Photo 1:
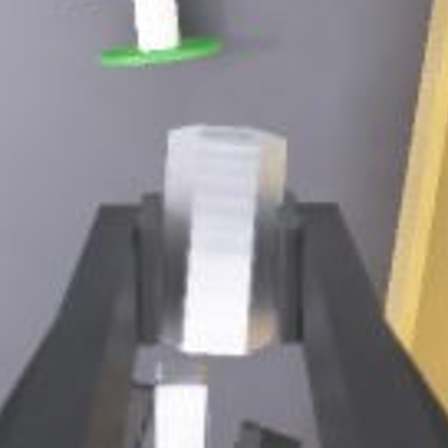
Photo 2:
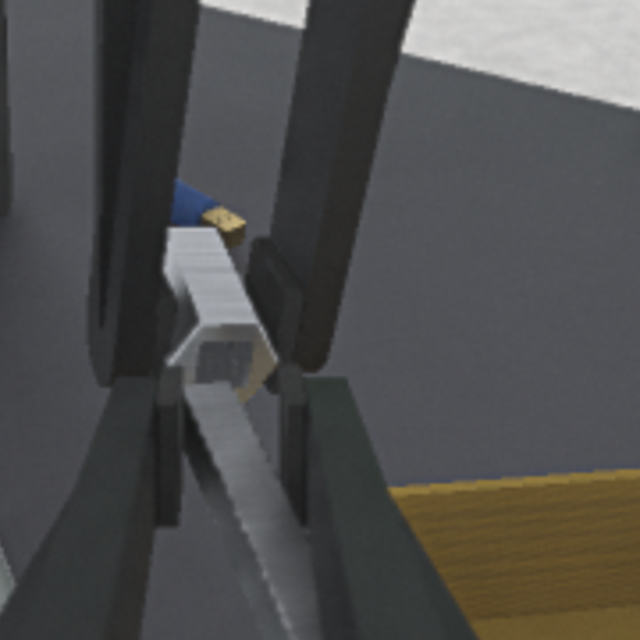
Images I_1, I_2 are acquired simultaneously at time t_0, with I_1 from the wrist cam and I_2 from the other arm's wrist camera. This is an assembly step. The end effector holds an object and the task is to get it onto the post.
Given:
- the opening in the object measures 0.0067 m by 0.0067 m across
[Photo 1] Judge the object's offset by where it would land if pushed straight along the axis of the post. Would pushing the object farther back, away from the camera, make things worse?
No

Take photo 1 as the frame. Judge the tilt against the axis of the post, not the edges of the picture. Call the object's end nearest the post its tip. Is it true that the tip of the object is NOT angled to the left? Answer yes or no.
no

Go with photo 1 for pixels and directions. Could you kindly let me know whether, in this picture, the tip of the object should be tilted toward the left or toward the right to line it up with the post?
The tip should be tilted toward the right.

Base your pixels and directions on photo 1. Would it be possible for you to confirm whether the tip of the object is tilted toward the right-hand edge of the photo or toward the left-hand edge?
It is tilted toward the left-hand edge.

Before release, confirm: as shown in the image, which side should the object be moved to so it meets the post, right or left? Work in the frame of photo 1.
Left

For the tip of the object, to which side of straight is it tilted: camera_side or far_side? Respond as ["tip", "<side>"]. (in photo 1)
["tip", "camera_side"]

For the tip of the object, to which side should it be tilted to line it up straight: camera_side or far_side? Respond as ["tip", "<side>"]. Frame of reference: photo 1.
["tip", "far_side"]
